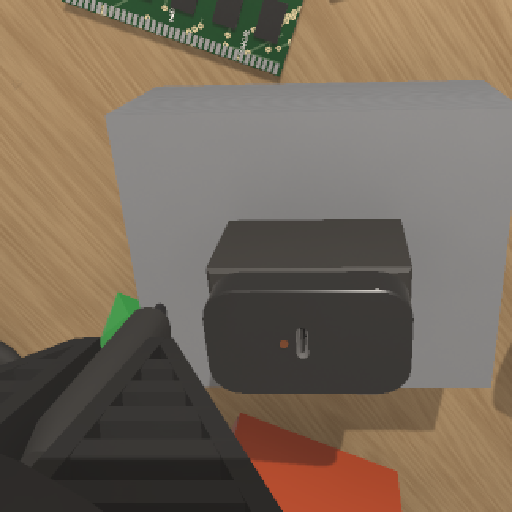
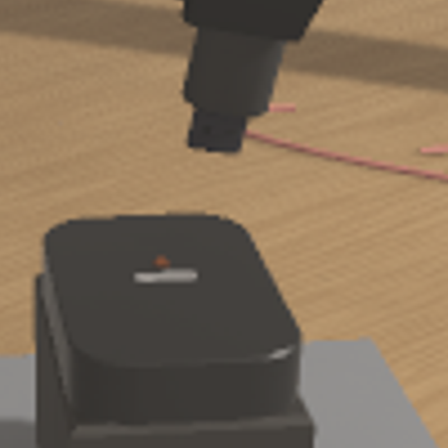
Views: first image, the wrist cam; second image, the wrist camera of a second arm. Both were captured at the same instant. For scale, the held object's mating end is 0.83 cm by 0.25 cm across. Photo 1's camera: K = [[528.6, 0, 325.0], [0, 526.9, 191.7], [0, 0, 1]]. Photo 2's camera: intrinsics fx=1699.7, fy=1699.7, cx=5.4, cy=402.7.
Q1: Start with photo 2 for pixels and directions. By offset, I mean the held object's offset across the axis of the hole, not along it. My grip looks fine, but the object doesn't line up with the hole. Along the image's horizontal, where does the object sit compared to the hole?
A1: To the right of it.

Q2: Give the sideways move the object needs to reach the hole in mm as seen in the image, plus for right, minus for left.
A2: -6 mm

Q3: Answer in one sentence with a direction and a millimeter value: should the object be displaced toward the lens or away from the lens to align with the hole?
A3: It should be displaced 31 mm toward the lens.

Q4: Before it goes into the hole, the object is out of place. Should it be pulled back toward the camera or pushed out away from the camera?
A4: Pulled back

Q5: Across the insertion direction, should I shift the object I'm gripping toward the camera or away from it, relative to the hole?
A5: I should shift it toward the camera.

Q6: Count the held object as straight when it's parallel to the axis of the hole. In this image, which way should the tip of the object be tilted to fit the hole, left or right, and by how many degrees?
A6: Right, 11 degrees

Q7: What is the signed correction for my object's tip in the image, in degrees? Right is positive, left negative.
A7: 11°
